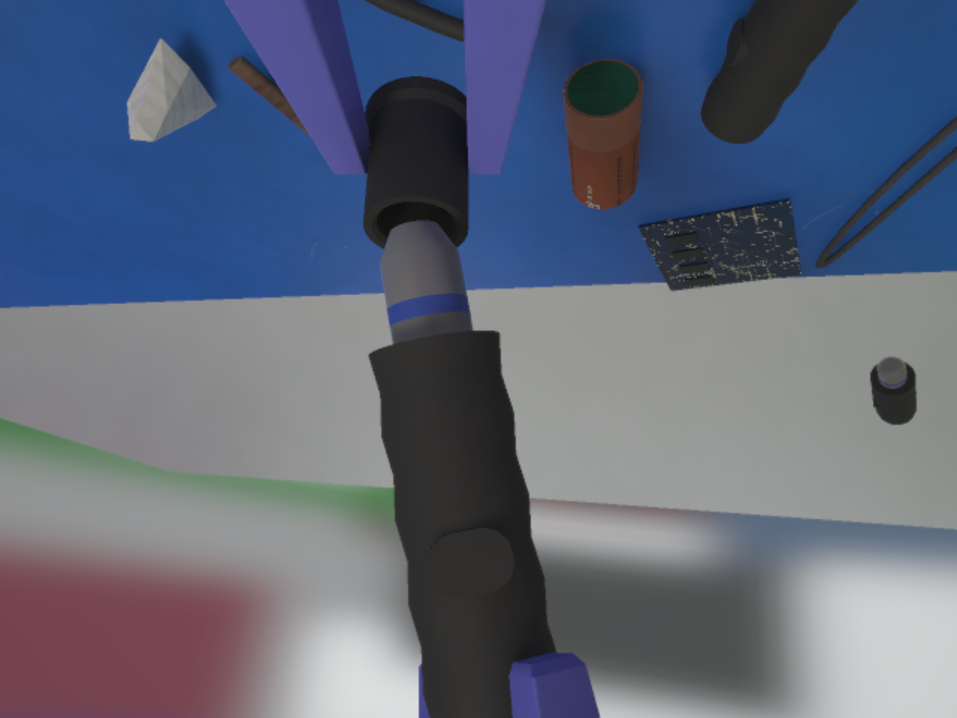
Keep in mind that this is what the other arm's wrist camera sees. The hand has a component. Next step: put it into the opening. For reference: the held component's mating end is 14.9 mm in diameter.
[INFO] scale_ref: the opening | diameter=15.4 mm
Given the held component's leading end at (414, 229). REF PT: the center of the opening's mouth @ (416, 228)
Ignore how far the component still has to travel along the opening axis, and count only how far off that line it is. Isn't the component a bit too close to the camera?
Yes

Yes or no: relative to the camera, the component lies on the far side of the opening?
No

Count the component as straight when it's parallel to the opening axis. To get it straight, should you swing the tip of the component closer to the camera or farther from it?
farther

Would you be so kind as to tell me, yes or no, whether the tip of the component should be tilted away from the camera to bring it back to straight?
Yes

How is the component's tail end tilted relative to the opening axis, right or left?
Right
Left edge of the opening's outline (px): (376, 226)
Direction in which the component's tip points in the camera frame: [-0.18, -0.98, 0.10]
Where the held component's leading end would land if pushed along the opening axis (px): (415, 214)
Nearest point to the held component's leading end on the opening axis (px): (415, 243)
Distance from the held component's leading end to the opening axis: 4.7 mm
